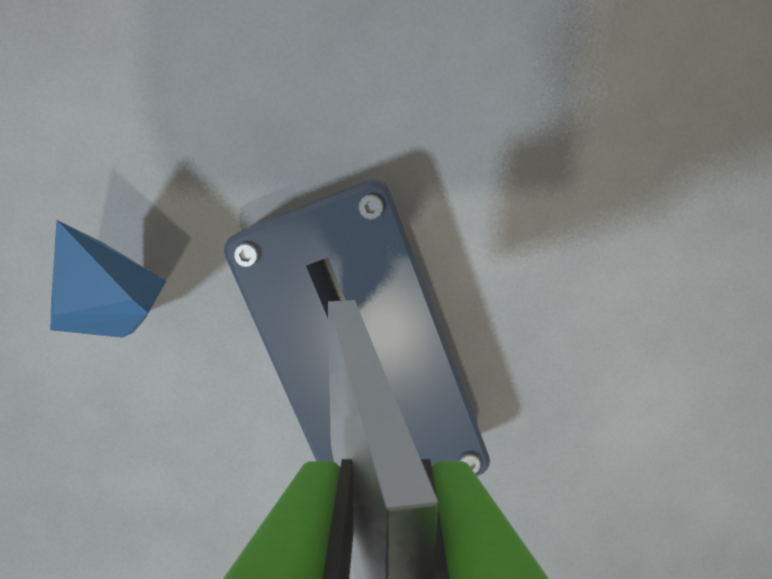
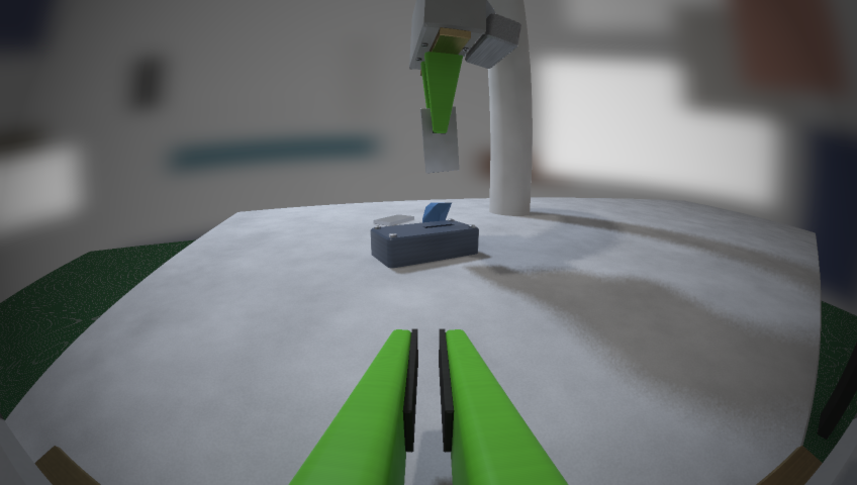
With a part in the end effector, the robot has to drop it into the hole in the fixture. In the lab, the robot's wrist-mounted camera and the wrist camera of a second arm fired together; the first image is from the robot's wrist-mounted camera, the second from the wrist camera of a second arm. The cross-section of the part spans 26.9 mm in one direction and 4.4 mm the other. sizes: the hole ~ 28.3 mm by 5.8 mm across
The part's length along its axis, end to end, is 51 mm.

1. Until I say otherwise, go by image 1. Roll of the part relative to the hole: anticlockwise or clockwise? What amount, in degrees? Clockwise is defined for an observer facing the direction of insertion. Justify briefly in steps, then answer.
Across its leading end, its midline runs from (329, 375) to (355, 373)
Matched to the hole, that would run from (330, 379) to (354, 369)
So it's rolled about 21° clockwise
=> Clockwise, 21°
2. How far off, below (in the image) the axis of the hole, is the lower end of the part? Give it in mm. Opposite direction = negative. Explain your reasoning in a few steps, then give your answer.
Leading end at (342, 374), hole at (338, 314)
Gap along the axis ≈ 45.9 mm
Pushed straight in, it lands at (353, 308)
Its miss has a component of 5.6 px toward the top of the picture
Scale that way ≈ 3.94 px/mm
Offset = 5.6 / 3.94 = 1.4 mm
=> -1.4
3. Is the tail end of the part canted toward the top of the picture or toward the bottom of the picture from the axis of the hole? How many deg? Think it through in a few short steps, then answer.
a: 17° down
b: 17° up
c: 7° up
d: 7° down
Leading end at (342, 374)
30 mm back along its center line: (370, 483)
If it were straight, that would be at (327, 461)
The difference has a component of 25.1 px toward the bottom of the picture
At about 7.41 px/mm, that's 25.1 / 7.41 = 3.4 mm
Its tail end leans asin(3.4 / 30) = 7° that way, so its leading end points toward the top of the picture
=> d
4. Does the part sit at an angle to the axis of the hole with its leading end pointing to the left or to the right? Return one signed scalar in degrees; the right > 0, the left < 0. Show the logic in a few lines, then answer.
Leading end at (342, 374)
30 mm back along its center line: (370, 483)
If it were straight, that would be at (327, 461)
The difference has a component of 42.4 px to the right
At about 8.13 px/mm, that's 42.4 / 8.13 = 5.2 mm
Its tail end leans asin(5.2 / 30) = 10° that way, so its leading end points to the left
=> -10
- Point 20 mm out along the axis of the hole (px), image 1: (332, 338)
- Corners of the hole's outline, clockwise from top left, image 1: (305, 265), (328, 257), (370, 361), (348, 369)
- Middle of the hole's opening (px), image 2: (439, 226)
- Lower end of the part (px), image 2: (442, 171)
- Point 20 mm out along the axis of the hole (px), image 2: (439, 202)
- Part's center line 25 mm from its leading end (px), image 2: (440, 140)
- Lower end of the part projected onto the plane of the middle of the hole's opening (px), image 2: (441, 226)
